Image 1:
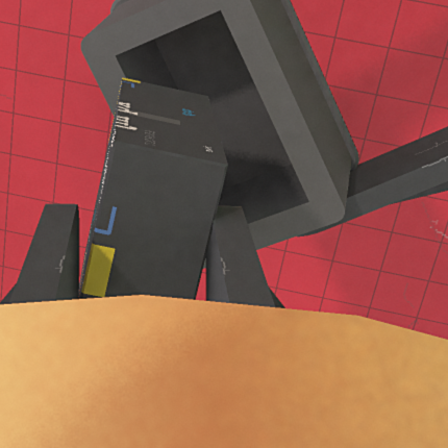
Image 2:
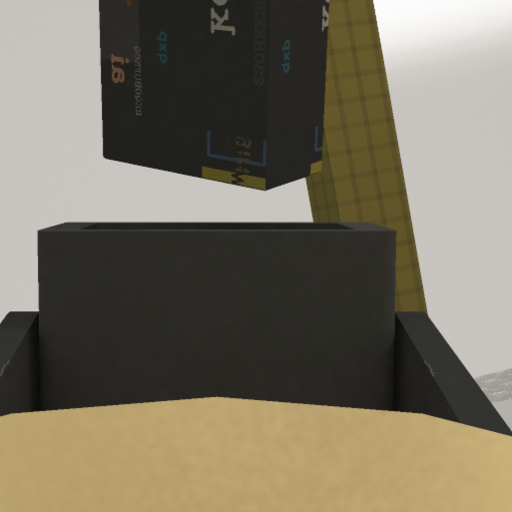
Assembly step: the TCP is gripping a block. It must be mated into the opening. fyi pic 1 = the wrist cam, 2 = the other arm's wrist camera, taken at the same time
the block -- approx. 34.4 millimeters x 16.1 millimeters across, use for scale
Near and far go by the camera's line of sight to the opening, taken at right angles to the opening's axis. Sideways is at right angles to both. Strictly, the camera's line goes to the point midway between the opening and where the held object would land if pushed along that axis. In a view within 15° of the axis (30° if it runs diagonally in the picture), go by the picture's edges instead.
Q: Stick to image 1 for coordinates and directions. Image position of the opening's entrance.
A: (212, 129)
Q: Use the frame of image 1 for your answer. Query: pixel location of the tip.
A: (145, 175)
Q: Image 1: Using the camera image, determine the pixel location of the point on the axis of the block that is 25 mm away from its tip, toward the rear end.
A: (145, 214)
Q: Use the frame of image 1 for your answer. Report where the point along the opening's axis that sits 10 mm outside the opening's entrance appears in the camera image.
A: (203, 146)
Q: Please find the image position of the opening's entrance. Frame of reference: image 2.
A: (216, 226)
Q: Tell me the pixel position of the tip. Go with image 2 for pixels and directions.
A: (209, 165)
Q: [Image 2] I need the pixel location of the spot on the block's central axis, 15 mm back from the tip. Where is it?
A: (210, 76)
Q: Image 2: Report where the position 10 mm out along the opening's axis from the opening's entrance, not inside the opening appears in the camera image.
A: (216, 162)
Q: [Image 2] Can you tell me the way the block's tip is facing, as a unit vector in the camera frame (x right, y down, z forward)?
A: [-0.01, 0.94, 0.35]
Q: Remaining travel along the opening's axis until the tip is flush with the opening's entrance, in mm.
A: 9.6 mm
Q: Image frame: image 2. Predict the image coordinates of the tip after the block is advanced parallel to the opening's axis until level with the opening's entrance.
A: (209, 222)
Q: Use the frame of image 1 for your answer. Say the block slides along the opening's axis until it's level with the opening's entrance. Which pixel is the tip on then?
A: (156, 157)
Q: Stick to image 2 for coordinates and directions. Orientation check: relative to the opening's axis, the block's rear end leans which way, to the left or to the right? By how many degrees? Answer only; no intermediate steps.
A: right, 1°
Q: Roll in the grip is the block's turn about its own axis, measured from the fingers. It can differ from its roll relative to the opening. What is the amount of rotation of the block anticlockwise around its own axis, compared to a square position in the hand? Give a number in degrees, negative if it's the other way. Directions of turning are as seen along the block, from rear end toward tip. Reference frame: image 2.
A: -11
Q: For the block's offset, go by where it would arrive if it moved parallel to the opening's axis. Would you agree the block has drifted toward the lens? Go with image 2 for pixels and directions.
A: No
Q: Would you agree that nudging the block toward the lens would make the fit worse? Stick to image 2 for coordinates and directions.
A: No
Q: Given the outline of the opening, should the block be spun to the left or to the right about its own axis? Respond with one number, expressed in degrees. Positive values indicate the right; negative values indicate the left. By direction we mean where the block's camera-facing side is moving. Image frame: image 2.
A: 38
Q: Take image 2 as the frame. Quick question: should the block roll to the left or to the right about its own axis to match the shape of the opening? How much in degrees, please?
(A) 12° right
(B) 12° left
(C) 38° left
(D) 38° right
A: D
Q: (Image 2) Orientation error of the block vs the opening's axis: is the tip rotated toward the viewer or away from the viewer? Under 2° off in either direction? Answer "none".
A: away
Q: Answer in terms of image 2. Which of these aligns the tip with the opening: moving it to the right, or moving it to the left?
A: right
